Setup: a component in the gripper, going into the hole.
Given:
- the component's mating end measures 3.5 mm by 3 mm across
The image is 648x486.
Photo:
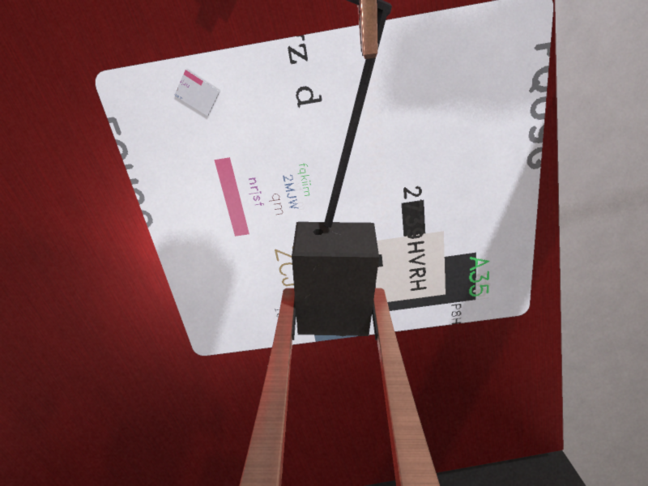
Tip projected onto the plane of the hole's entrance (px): [327, 232]
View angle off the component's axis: 71 degrees
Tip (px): [327, 225]
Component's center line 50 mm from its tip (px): [364, 84]
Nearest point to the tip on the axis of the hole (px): [318, 225]
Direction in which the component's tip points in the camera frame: [-0.23, 0.90, 0.38]
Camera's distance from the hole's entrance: 13.6 cm
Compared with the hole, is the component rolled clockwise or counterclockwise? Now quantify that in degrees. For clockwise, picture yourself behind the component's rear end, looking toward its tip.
Can't tell exactly from this view: somewhere between 4 degrees clockwise and 38 degrees counterclockwise. A closer look or another angle would help.
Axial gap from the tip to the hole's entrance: 2.9 mm
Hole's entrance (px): [318, 231]
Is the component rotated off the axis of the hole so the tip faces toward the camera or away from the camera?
Toward
